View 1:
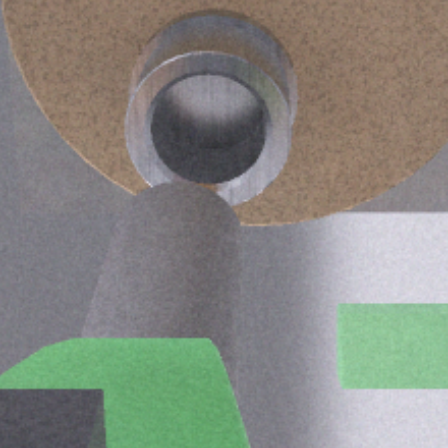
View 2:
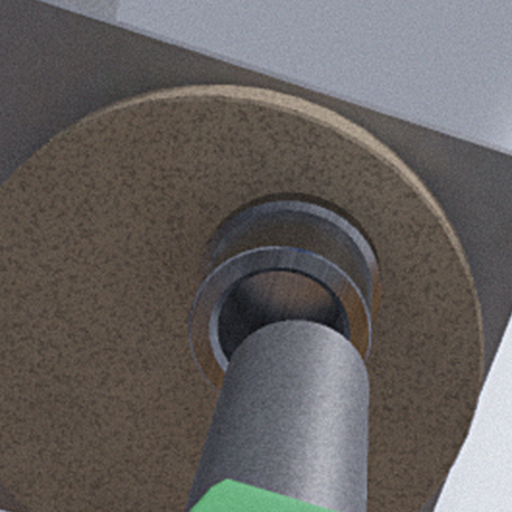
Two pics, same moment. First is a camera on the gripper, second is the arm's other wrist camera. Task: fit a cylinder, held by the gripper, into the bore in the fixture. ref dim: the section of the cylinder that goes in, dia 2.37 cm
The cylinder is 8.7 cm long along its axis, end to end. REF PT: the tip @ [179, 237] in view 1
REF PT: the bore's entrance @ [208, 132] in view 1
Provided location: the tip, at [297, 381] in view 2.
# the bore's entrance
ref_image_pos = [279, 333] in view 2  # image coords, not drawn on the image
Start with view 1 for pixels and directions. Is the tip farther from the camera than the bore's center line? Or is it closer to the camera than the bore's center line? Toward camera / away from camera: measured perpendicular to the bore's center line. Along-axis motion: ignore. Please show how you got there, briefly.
View 1: tip at [179, 237], bore at [208, 132]
View 2: tip at [297, 381], bore at [279, 333]
Let g be the gap along the axis, d the offset away from view 1's camera, and s the offset to the right in view 1
s ≈ -2.3 mm
In view 1 it looks 19.9 mm out along the axis: 0.33 g + 0.94 d + 0.01 s = 19.9
In view 2 it looks 7.3 mm out along the axis: 0.39 g - 0.89 d - 0.25 s = 7.3
Solving: g = 36.4 mm, d = 8.4 mm
So: Farther
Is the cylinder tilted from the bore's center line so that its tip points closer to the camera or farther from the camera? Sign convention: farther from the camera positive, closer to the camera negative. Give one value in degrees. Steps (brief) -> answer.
Tip at [179, 237]
30 mm back along its center line: [165, 316]
If it were straight, that would be at [165, 316]
The difference has a component of 0.0 px farther from the camera
At about 5.62 px/mm, that's 0.0 / 5.62 = 0.0 mm
Its back end leans asin(0.0 / 30) = 0° that way
So: 0
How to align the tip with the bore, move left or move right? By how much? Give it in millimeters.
2.3 mm right
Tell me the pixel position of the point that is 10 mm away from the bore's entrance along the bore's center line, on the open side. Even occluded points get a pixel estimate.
[206, 148]
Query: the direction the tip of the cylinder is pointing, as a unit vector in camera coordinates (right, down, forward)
[0.00, -0.32, 0.95]
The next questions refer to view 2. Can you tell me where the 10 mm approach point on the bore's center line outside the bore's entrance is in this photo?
[275, 353]
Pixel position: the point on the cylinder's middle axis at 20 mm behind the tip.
[288, 438]
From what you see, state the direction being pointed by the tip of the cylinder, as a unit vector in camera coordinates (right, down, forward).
[0.00, -0.32, 0.95]
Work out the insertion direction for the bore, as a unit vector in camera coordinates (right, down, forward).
[0.00, -0.32, 0.95]
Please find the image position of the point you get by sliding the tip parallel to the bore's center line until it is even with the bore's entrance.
[309, 303]
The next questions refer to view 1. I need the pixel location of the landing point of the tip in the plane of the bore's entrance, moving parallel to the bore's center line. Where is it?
[192, 166]
